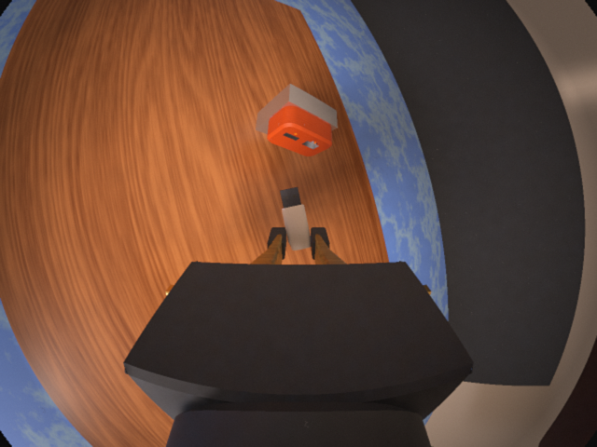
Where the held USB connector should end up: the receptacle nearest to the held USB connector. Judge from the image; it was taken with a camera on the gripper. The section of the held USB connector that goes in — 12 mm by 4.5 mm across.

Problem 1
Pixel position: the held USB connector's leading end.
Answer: (288, 188)
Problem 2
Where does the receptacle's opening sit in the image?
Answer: (291, 136)
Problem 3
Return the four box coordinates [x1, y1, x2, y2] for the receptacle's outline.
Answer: [282, 132, 299, 140]
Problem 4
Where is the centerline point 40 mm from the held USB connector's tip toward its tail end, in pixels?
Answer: (301, 247)
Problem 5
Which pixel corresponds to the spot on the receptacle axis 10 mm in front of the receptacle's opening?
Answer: (290, 148)
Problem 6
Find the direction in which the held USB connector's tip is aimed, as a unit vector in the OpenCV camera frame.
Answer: [-0.21, -0.98, -0.07]
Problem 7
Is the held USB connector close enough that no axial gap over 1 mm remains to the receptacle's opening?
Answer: no
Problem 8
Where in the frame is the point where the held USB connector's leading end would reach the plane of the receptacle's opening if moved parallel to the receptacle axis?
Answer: (291, 136)
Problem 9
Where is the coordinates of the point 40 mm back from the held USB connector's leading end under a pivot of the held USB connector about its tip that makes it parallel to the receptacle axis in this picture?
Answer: (286, 249)
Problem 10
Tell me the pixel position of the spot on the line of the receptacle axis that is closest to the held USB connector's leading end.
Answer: (288, 188)
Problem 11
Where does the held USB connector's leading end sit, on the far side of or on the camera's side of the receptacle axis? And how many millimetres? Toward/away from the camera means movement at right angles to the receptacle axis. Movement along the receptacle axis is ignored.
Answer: 0 mm
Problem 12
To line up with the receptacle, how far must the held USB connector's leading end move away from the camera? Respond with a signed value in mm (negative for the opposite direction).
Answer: 0
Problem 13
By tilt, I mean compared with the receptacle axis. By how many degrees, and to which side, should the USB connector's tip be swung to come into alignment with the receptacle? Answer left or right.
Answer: 14 degrees, right
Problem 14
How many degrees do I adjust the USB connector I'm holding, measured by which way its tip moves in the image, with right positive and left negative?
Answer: 14°
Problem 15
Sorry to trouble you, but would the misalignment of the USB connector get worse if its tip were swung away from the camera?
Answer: No
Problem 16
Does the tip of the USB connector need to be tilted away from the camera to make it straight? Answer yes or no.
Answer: yes
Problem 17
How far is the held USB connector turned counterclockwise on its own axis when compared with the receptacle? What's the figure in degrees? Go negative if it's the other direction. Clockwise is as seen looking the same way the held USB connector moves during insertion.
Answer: 39
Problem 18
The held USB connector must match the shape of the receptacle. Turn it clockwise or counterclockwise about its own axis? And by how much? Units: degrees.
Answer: clockwise, 39°
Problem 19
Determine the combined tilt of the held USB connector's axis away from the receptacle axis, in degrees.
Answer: 20°
